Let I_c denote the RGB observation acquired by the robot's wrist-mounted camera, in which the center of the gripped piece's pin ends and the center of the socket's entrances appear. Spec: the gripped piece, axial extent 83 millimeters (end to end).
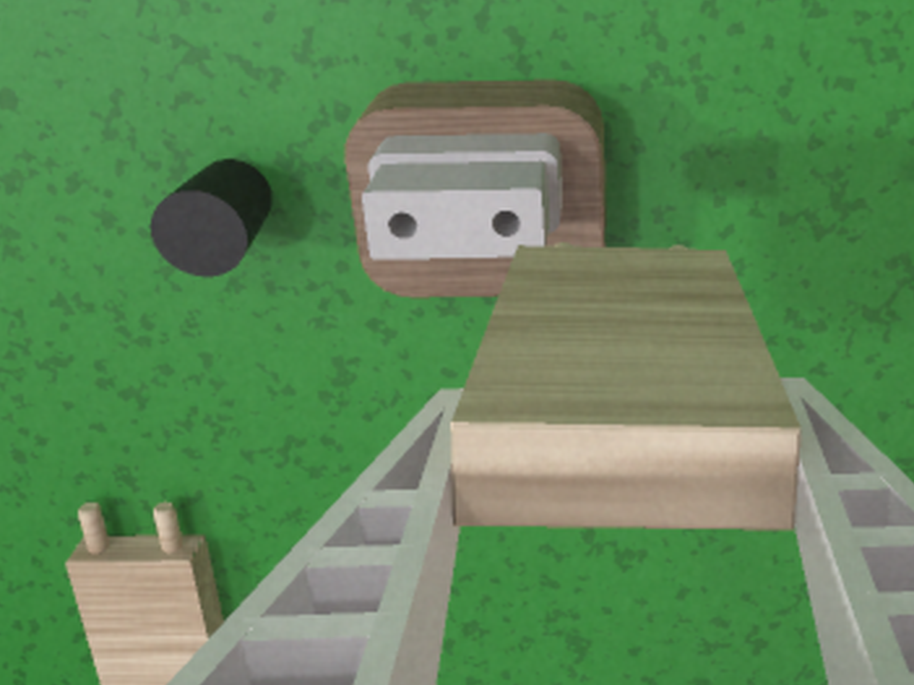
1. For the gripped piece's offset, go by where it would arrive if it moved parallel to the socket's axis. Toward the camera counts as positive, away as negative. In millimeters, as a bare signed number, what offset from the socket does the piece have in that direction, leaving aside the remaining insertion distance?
9.2

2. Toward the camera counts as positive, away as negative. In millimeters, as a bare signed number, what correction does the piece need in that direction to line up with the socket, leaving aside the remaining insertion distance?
-9.2

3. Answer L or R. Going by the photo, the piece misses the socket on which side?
R

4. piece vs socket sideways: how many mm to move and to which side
30.1 mm, left

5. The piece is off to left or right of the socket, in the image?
Right

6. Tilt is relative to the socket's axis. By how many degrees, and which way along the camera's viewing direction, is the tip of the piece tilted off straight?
12° away from the camera

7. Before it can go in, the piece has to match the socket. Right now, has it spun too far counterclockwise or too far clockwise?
clockwise

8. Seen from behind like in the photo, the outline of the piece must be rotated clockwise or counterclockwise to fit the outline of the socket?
counterclockwise

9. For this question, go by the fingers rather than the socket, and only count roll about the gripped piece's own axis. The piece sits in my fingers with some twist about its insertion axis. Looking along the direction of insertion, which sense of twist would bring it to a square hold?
Counterclockwise

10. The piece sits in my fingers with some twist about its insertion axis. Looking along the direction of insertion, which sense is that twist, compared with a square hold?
Clockwise

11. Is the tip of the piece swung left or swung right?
It's swung right.
